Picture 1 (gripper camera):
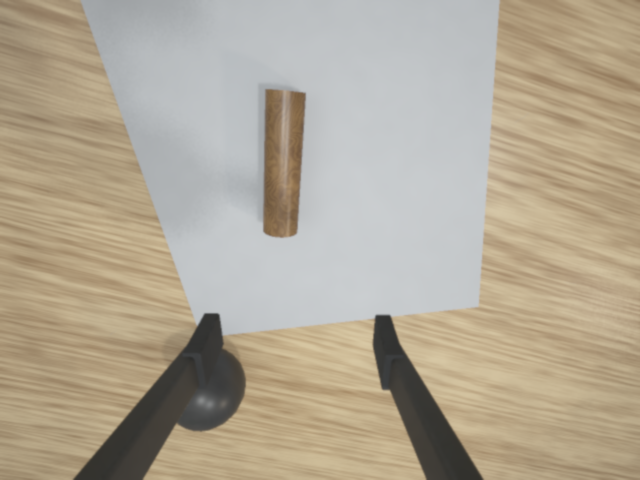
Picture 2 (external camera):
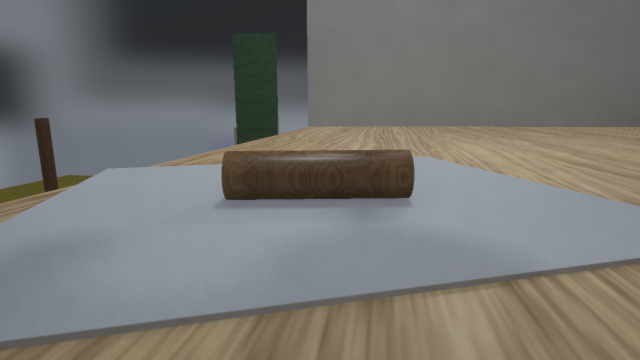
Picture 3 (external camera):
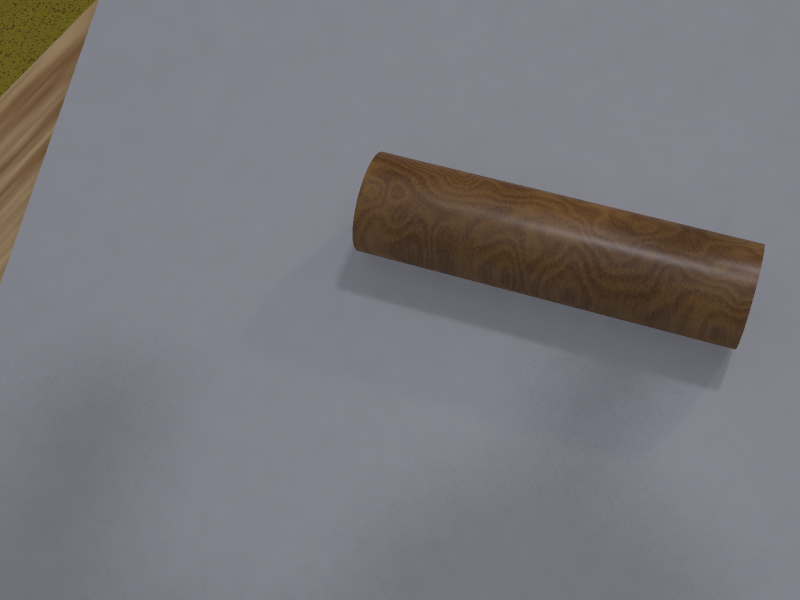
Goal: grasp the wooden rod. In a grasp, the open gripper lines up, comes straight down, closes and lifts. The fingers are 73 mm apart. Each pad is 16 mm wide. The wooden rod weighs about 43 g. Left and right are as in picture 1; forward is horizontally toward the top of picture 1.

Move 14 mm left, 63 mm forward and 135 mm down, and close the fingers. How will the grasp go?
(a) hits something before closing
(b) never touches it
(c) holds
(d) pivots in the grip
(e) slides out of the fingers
c

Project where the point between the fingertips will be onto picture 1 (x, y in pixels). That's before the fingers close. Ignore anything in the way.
[289, 154]
